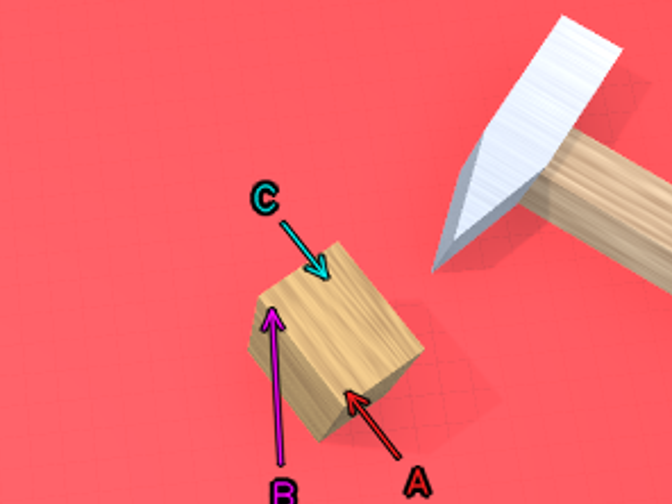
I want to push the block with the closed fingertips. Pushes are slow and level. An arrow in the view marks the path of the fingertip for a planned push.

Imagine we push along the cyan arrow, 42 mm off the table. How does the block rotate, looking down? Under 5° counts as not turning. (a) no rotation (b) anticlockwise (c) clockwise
c
